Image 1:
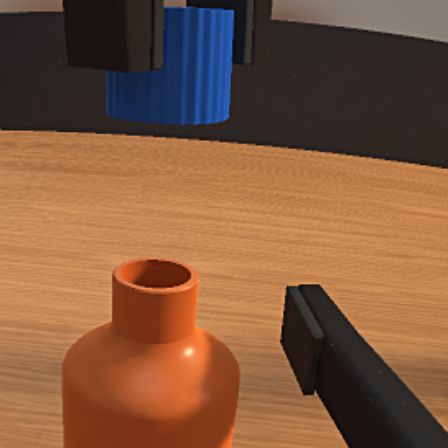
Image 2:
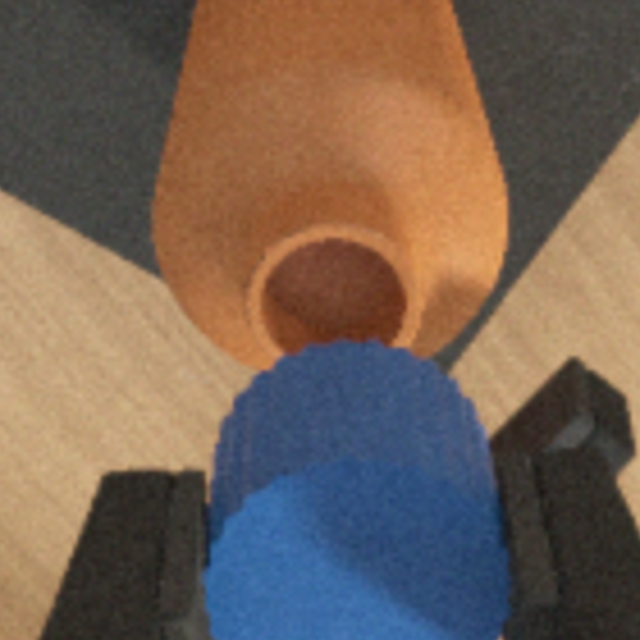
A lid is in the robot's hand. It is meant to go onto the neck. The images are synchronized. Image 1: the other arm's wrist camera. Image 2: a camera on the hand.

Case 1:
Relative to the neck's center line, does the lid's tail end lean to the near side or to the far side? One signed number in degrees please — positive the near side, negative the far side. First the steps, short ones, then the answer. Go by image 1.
If it were straight, the lid would be seen about 80° from end-on
It's seen about 80° from end-on
Its tail end leans 80 - 80 = 0°
Final answer: 0
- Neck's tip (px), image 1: (155, 273)
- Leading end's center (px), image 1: (166, 113)
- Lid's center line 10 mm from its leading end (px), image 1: (168, 59)
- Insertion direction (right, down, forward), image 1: [0.00, 0.88, 0.47]
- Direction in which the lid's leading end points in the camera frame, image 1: [0.00, 0.88, 0.47]
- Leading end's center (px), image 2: (351, 465)
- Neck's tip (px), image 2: (333, 306)
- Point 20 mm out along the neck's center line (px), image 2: (336, 397)
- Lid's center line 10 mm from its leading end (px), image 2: (354, 527)
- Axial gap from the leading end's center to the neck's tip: 31.9 mm
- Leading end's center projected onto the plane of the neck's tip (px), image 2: (344, 308)
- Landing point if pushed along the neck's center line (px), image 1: (160, 272)
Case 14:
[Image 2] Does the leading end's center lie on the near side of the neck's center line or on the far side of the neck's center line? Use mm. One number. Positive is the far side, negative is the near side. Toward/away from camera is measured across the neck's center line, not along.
0.3
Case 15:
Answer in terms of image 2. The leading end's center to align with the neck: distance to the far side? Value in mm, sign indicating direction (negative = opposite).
-0.3
